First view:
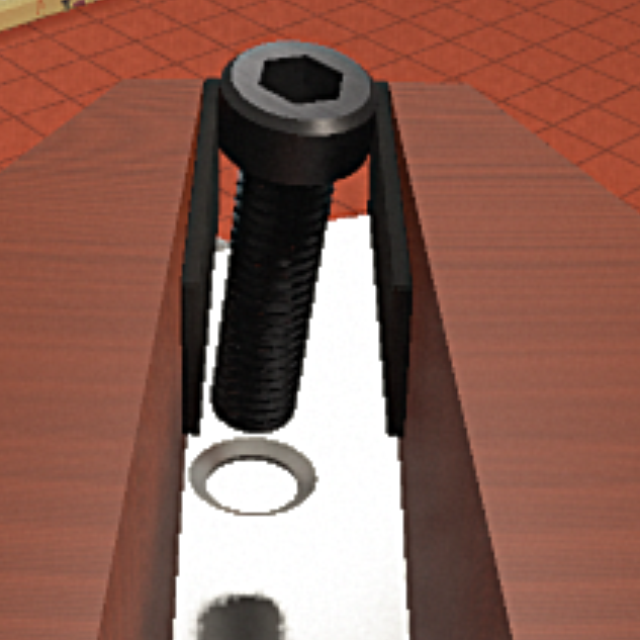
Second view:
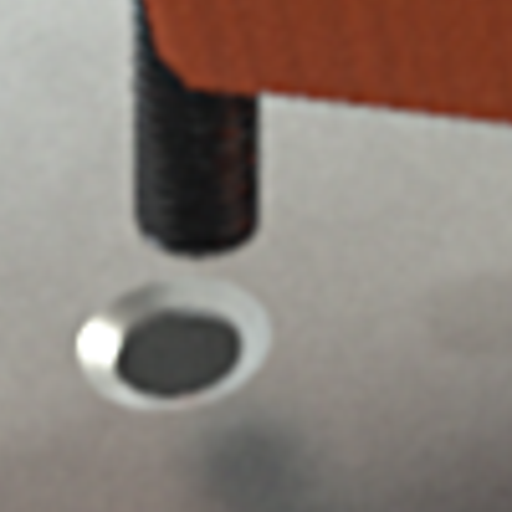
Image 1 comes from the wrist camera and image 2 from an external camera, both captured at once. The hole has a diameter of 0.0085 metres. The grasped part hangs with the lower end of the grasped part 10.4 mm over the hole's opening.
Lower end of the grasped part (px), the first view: (252, 406)
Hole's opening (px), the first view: (252, 475)
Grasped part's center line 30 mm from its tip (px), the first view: (293, 134)
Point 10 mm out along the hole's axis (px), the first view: (256, 390)
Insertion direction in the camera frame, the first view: [-0.04, 0.94, 0.35]
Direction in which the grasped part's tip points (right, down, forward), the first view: [-0.11, 0.87, 0.47]
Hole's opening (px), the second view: (175, 342)
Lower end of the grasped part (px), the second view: (197, 223)
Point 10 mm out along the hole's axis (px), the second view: (152, 229)
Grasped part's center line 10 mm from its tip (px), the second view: (197, 95)
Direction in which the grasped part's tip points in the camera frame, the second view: [-0.12, 0.79, 0.60]
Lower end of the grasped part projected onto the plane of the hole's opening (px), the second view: (220, 340)
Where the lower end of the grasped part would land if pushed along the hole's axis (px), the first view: (248, 494)

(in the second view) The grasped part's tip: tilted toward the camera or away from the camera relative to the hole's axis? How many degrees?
Toward, 3°

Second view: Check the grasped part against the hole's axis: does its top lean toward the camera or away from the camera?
Away

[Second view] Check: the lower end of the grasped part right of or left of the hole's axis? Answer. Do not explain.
Right

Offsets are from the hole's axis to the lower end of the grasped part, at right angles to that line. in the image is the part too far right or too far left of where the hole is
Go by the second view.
too far right

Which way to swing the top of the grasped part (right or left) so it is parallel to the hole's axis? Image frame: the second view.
Left

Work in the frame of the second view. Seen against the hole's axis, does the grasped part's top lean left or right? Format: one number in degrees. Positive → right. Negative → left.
+8
